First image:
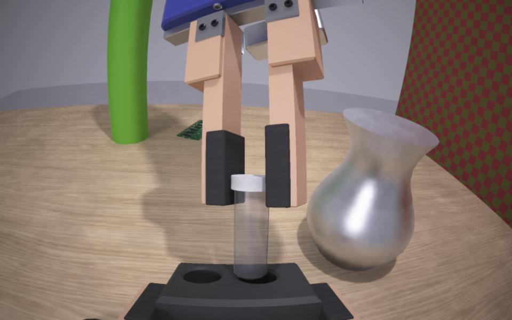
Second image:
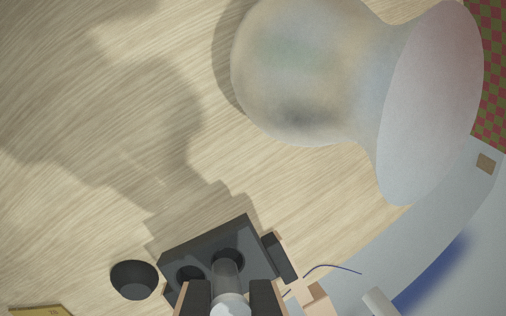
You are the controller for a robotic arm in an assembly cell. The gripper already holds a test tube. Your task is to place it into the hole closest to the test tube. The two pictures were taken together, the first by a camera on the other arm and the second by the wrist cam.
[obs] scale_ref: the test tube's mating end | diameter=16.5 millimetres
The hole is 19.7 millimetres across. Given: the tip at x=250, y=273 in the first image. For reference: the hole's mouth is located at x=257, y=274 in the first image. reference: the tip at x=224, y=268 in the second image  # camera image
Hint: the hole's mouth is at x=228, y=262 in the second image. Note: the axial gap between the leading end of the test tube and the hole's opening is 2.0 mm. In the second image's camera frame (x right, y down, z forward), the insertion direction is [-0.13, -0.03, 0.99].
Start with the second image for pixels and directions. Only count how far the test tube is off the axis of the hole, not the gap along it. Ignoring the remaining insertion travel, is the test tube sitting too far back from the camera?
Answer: Yes.
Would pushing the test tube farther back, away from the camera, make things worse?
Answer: Yes
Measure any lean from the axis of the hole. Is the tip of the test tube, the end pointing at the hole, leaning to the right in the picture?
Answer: No
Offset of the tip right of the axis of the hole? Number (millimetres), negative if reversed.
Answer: -2.6
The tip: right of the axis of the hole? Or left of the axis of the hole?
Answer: left
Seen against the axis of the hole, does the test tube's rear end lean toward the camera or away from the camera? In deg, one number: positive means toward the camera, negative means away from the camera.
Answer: -2.5
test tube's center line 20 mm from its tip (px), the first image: x=251, y=236
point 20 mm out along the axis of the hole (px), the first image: x=257, y=238
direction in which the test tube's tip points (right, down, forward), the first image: [-0.03, 1.00, 0.01]
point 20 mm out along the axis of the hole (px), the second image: x=229, y=276
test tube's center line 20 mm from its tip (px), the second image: x=226, y=284
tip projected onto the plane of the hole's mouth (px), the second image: x=224, y=266
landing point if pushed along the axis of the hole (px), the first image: x=250, y=276
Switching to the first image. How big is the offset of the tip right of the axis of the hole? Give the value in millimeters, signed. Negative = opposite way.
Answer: -3.7
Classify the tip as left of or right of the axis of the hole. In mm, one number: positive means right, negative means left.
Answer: -3.7
